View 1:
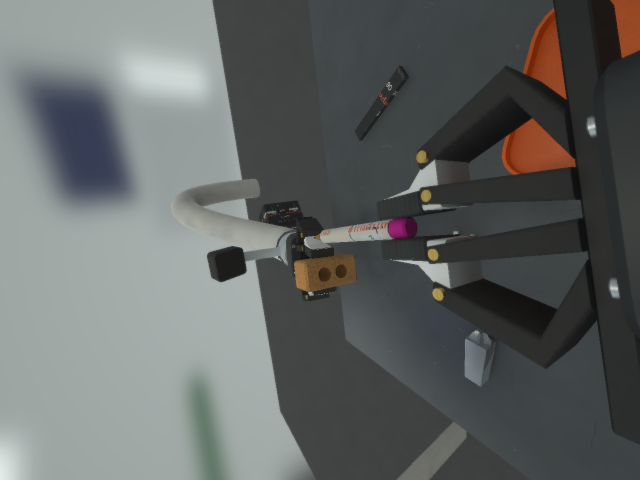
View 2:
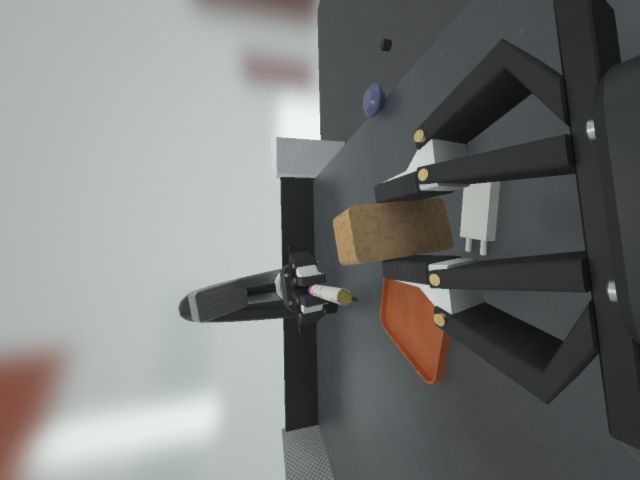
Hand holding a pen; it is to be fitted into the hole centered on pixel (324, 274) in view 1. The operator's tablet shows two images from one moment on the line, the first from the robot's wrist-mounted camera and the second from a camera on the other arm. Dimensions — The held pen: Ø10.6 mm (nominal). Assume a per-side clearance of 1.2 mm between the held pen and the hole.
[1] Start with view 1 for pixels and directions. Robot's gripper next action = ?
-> Shift the pen 32.2 mm down in the image and 15.3 mm away from the camera. Then push it straight in.
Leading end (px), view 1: (314, 237)
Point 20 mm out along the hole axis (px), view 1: (335, 276)
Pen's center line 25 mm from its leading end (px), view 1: (327, 236)
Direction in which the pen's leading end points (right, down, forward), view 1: [-0.47, 0.07, 0.88]
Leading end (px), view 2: (357, 300)
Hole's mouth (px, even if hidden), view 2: (364, 237)
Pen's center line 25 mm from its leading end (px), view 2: (342, 296)
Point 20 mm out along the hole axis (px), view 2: (351, 241)
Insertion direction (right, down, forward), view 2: [0.27, -0.17, -0.95]
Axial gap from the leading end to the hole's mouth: 5.0 mm
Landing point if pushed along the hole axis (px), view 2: (361, 301)
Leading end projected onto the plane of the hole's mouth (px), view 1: (311, 237)
